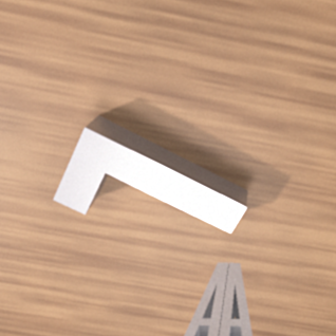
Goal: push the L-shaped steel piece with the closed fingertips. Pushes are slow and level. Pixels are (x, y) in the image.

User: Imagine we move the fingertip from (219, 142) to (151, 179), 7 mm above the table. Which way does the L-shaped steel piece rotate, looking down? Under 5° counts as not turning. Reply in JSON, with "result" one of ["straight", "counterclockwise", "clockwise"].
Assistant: {"result": "clockwise"}
